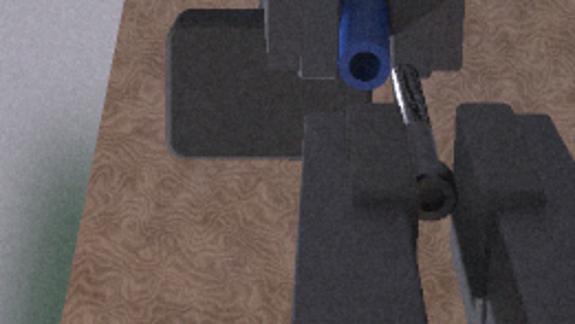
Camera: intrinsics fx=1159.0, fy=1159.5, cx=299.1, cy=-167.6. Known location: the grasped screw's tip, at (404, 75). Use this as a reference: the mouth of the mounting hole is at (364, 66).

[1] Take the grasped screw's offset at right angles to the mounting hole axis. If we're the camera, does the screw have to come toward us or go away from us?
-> toward us

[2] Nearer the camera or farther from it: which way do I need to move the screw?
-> Nearer the camera.

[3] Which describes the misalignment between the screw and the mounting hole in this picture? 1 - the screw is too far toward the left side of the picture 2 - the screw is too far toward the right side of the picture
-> 2

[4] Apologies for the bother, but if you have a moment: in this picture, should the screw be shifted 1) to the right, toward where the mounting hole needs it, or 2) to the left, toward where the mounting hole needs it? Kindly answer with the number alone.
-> 2

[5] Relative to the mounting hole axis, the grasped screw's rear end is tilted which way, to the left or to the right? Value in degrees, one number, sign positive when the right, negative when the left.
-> 3.3

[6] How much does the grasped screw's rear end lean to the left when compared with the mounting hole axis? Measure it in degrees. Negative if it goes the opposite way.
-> -3.3
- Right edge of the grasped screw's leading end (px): (418, 74)
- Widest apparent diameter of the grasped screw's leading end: 29 px
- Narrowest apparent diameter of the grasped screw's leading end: 26 px
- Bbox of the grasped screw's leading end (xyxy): [389, 62, 418, 89]
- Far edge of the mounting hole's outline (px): (365, 81)
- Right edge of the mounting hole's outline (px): (381, 65)
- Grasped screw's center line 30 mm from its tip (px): (430, 197)
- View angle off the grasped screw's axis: 26.8 degrees
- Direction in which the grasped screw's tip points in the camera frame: [-0.01, -0.25, 0.97]
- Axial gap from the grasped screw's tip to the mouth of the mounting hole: 2.0 mm
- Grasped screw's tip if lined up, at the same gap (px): (364, 72)
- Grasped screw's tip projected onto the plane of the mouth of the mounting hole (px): (403, 69)
